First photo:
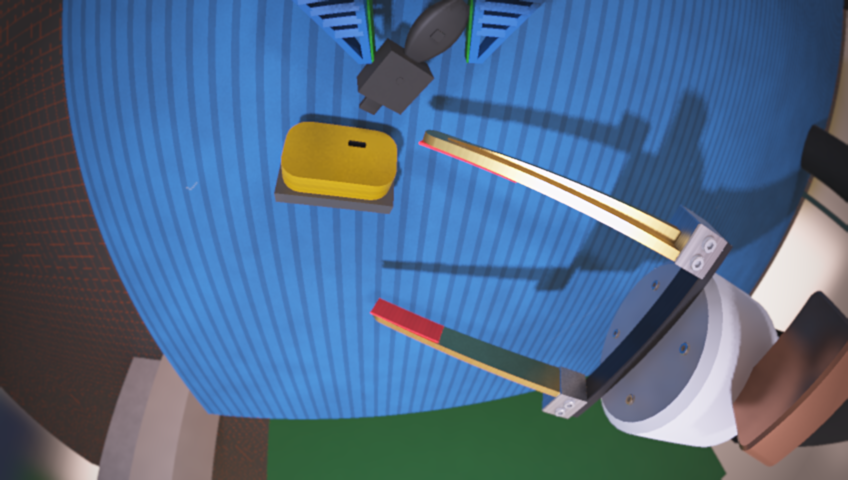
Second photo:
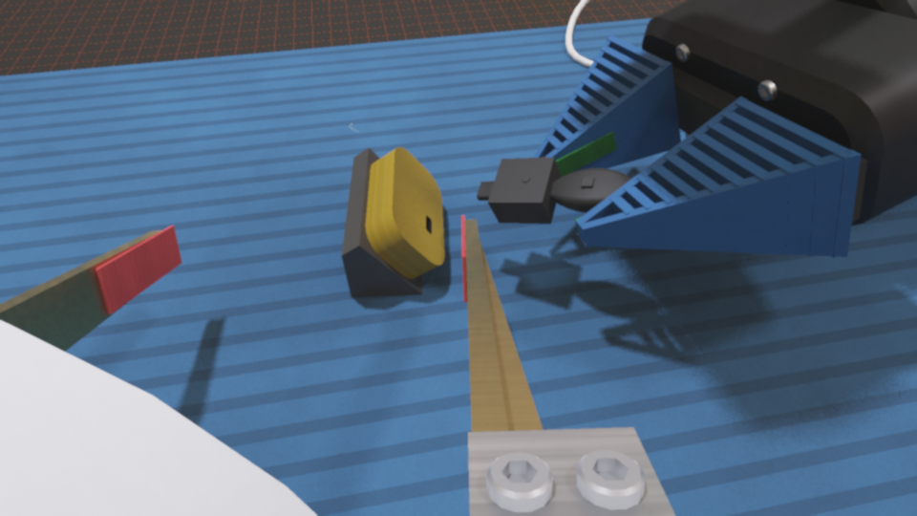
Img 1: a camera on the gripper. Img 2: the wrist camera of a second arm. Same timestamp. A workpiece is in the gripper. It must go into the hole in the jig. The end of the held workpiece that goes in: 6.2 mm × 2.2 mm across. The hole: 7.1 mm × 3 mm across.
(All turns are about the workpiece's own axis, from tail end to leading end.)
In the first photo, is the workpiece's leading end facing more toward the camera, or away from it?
away
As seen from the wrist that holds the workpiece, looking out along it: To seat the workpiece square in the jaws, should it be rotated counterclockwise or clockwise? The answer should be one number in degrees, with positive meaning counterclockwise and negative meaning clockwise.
-15
